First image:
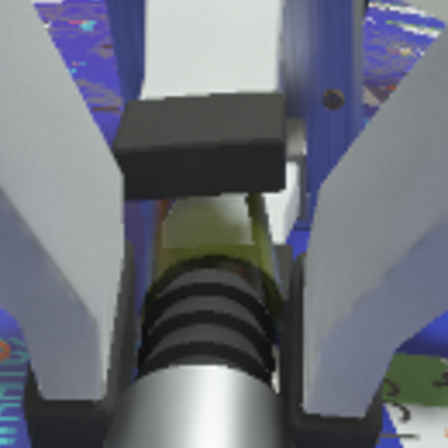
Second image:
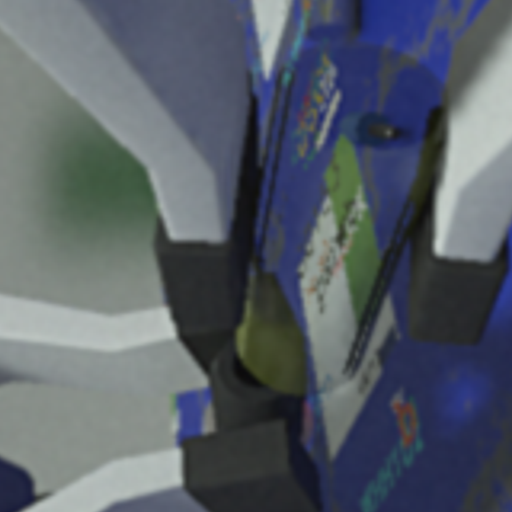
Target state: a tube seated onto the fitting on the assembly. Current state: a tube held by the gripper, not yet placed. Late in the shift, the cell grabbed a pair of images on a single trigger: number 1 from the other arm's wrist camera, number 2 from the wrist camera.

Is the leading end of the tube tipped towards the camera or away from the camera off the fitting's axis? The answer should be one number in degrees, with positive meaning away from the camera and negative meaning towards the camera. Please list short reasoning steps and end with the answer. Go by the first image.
Leading end at (213, 315)
30 mm back along its center line: (206, 216)
If it were straight, that would be at (222, 197)
The difference has a component of 18.5 px away from the camera
At about 5.61 px/mm, that's 18.5 / 5.61 = 3.3 mm
Its rear end leans asin(3.3 / 30) = 6° that way, so its leading end points towards the camera
Answer: -6
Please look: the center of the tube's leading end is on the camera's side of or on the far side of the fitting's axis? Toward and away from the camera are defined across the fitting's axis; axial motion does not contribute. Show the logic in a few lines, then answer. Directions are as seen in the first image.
The first image: leading end at (213, 315), fitting at (210, 309)
The second image: leading end at (301, 341), fitting at (257, 365)
Let g be the gap along the axis, d the offset away from the first image's camera, and s the offset to the right in the first image
s ≈ 0.4 mm
In the first image it looks -0.6 mm out along the axis: 0.59 g - 0.8 d = -0.6
In the second image it looks 6.1 mm across the axis (right is positive): 1.0 d + 0.04 s = 6.1
Solving: g = 7.2 mm, d = 6.1 mm
Answer: Far side
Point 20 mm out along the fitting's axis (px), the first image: (217, 221)
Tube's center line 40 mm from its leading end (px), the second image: (356, 132)
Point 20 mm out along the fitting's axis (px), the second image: (255, 292)
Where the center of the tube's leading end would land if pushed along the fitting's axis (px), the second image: (299, 364)
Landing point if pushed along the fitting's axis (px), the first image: (210, 350)
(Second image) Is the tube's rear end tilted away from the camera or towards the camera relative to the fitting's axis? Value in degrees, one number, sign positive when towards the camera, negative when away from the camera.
-5
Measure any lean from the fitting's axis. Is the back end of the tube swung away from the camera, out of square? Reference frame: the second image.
Yes
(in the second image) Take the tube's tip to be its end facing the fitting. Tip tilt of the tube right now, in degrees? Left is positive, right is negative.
+6°
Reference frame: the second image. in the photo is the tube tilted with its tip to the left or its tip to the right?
left
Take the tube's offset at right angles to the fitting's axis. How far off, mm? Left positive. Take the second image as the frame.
-6.1 mm
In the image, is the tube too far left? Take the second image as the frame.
No
